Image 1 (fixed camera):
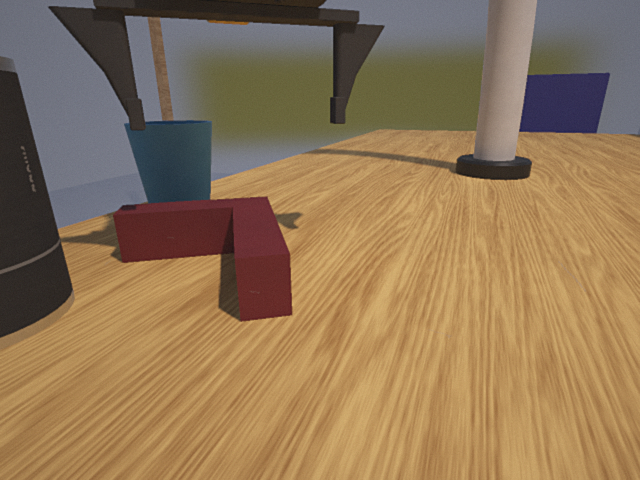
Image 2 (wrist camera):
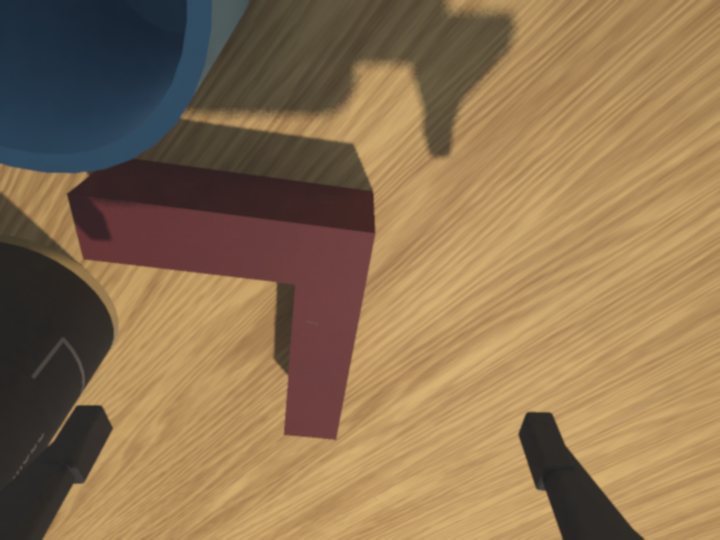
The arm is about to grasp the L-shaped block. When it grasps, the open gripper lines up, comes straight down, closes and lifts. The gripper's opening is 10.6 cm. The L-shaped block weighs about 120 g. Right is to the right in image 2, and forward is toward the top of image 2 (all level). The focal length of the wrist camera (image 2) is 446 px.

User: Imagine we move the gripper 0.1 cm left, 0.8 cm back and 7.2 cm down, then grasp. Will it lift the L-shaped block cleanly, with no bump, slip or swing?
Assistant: Yes.

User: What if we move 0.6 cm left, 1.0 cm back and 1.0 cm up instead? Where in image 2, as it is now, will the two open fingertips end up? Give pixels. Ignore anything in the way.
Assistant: (77, 474) and (499, 480)

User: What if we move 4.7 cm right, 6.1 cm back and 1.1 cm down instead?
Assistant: (311, 499) and (609, 503)
